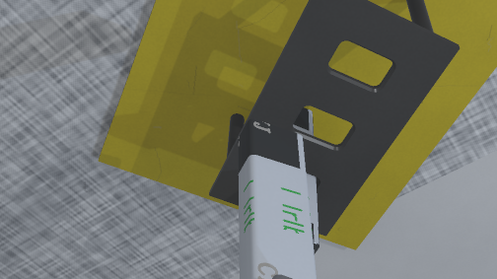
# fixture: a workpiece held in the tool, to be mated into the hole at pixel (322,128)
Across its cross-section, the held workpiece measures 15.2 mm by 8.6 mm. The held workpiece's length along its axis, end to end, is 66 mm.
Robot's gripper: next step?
Tilt the workpiece's rear end 2° left and 6° towards the camera, pivoting on its tip. Shift the workpiece 14 mm right and 14 mm away from the camera. Then push it straight in.
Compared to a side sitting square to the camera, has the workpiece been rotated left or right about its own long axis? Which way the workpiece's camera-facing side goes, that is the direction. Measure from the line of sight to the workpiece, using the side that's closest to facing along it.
right
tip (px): (270, 138)
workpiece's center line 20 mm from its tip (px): (273, 195)
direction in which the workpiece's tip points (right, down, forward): [-0.07, -0.78, 0.62]
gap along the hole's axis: 23 mm
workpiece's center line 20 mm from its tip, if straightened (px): (269, 189)
